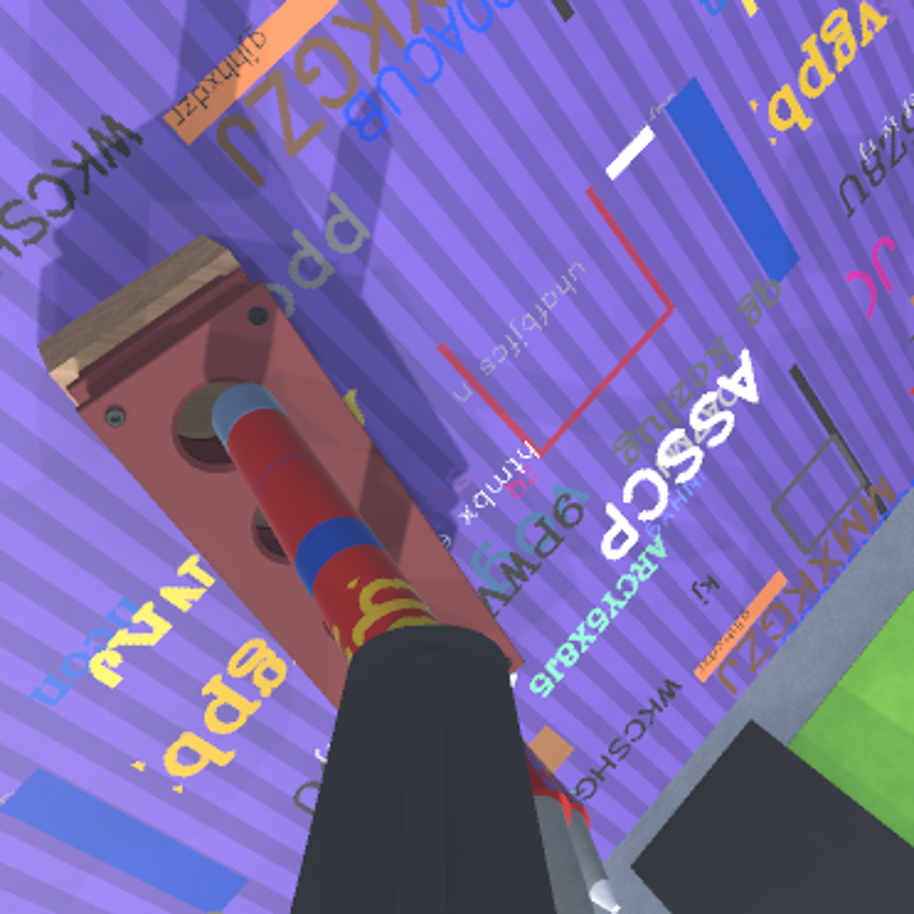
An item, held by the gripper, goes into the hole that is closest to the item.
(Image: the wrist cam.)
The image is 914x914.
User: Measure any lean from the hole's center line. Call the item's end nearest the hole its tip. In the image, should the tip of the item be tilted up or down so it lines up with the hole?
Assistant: down
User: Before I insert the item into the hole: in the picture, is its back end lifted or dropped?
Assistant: Dropped
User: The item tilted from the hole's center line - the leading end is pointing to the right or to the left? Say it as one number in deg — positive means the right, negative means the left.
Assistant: 0.7
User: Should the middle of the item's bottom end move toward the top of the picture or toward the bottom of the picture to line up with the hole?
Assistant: down
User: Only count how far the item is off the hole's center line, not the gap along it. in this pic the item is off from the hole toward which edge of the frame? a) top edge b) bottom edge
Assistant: a
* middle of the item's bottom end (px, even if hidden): [243, 411]
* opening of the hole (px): [224, 425]
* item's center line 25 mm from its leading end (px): [275, 461]
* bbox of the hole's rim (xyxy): [178, 383, 267, 467]
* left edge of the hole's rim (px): [178, 433]
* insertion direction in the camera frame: [-0.49, -0.27, 0.83]
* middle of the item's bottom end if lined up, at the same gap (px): [235, 438]
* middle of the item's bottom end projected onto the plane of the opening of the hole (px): [231, 399]
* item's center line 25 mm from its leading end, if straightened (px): [276, 446]
